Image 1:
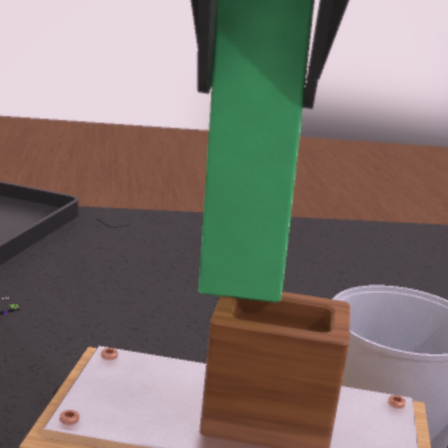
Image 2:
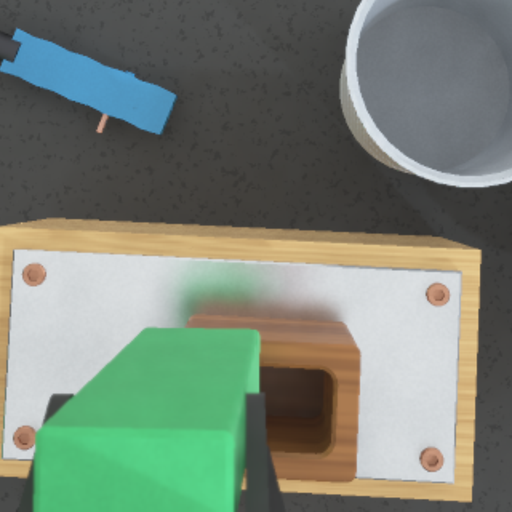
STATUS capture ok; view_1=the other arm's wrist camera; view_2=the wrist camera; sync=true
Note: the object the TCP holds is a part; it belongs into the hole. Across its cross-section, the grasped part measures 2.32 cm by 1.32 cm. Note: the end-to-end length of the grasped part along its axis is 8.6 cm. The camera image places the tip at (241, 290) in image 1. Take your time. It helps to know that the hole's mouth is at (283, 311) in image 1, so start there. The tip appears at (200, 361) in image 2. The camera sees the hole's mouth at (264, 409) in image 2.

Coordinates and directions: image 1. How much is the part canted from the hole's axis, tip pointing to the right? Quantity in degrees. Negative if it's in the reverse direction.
1

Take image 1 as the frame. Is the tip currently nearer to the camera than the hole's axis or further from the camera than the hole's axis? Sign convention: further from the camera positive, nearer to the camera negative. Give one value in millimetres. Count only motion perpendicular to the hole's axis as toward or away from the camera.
9.5

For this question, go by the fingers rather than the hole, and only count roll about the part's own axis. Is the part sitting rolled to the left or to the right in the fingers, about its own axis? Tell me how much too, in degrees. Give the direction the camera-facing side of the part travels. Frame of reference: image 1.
Left, 1°

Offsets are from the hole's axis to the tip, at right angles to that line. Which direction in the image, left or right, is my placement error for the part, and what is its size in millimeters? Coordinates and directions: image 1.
Left, 12.5 mm

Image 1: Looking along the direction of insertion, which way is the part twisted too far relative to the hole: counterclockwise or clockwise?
counterclockwise

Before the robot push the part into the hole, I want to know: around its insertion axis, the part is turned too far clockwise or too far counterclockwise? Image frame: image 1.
Too far counterclockwise
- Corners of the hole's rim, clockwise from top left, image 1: (240, 291), (332, 306), (330, 332), (231, 316)
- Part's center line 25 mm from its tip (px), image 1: (248, 207)
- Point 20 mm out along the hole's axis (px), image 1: (293, 243)
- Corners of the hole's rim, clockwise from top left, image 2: (199, 363), (334, 370), (330, 455), (195, 448)
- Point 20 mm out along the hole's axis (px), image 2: (264, 433)
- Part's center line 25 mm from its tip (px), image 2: (187, 386)
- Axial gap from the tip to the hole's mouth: 0.4 mm
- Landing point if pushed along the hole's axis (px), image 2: (200, 361)
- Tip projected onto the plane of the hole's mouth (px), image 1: (241, 291)

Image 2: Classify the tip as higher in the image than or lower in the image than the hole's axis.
Higher

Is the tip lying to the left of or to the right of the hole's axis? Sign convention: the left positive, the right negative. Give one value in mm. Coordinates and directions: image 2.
12.6

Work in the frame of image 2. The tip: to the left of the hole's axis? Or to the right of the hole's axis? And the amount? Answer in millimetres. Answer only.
Left, 12.6 mm
